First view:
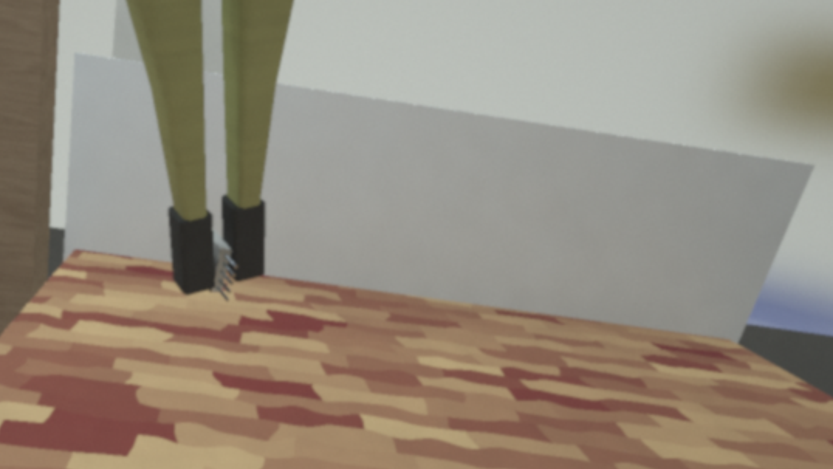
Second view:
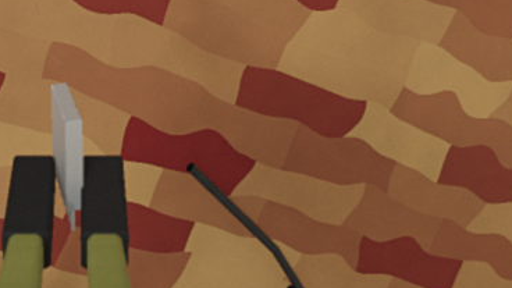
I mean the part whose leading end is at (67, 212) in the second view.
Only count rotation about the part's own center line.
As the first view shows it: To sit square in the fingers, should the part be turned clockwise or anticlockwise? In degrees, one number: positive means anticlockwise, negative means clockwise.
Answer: 15

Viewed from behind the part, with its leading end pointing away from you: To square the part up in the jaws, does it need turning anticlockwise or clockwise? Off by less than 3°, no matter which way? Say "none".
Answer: Clockwise

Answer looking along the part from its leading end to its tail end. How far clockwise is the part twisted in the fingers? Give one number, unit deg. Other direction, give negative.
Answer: 15

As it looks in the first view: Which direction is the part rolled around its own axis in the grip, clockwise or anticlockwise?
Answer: Clockwise
